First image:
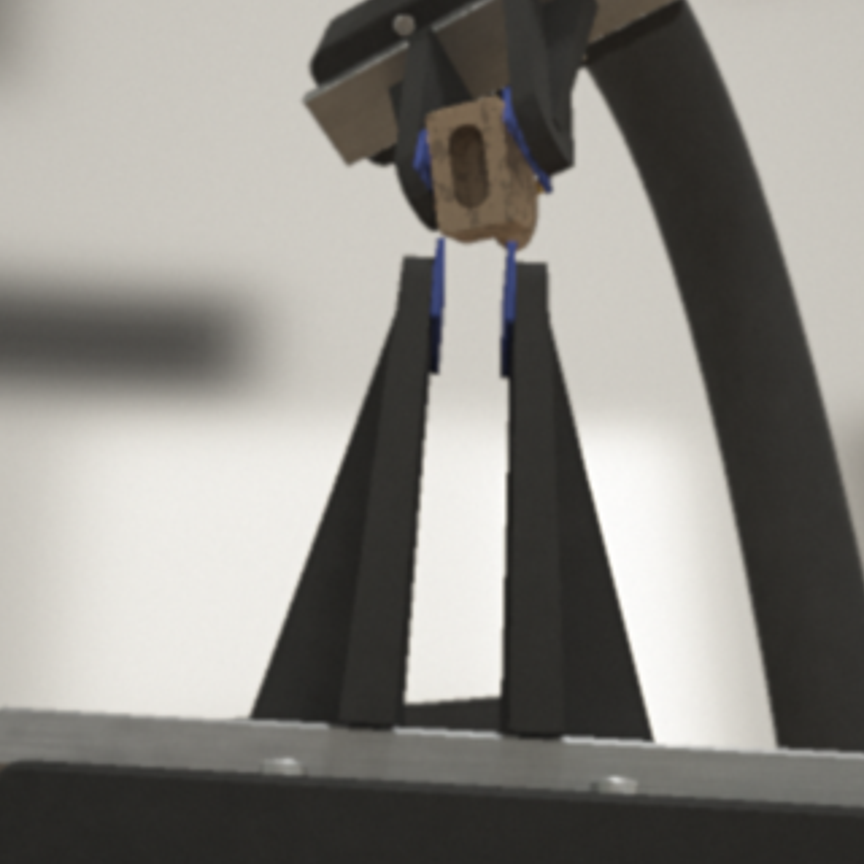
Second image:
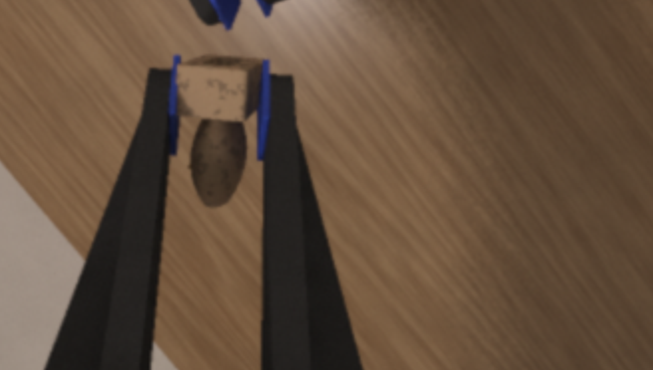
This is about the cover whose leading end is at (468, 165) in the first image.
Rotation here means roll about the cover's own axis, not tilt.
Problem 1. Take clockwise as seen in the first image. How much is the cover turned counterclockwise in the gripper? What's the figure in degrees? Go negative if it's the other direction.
-13
